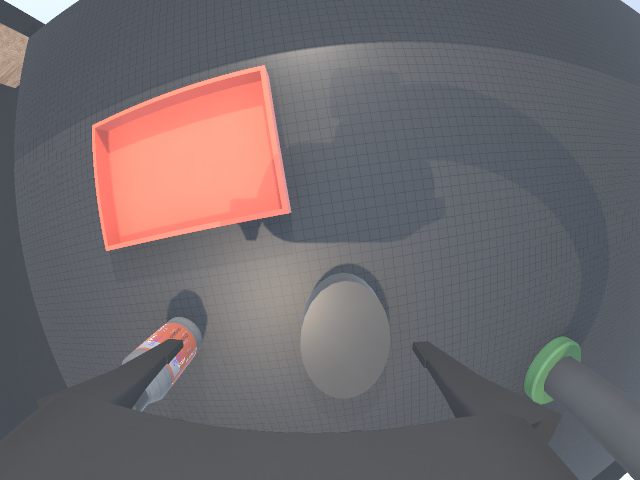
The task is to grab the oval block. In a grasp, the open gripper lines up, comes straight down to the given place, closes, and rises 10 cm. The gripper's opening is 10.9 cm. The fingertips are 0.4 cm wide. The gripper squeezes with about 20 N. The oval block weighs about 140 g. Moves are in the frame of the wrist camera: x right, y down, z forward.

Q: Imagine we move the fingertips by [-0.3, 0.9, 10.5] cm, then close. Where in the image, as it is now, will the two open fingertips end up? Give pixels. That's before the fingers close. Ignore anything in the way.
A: [236, 310] and [368, 310]

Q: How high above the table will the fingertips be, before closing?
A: 1.2 cm

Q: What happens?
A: A finger hits the oval block on the way in.

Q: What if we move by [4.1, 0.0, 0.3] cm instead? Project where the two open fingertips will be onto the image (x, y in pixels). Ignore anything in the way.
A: [265, 347] and [482, 335]

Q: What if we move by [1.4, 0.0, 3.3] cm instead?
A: [229, 326] and [417, 324]

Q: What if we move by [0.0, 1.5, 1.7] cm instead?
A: [198, 357] and [400, 359]

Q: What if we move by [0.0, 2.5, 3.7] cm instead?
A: [213, 361] and [390, 362]

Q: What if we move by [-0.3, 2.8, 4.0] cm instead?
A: [210, 362] and [384, 364]

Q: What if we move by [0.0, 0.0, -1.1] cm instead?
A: [173, 350] and [419, 353]

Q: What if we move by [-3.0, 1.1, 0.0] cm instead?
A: [137, 354] and [347, 369]
